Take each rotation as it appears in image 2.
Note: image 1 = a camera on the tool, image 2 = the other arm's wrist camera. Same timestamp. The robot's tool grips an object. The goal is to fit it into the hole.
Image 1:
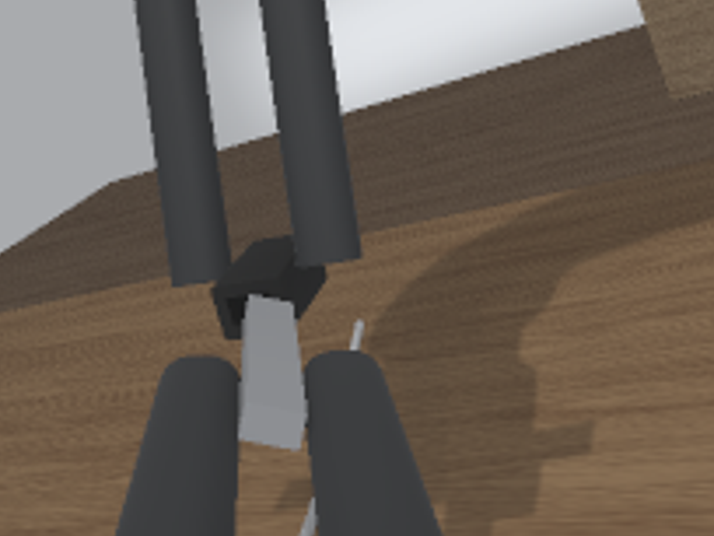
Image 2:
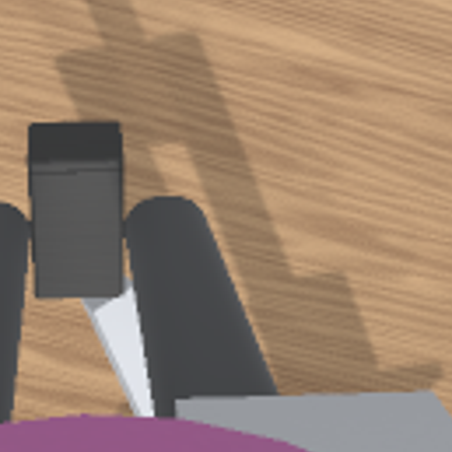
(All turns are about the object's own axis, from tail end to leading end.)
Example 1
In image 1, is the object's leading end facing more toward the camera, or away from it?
away
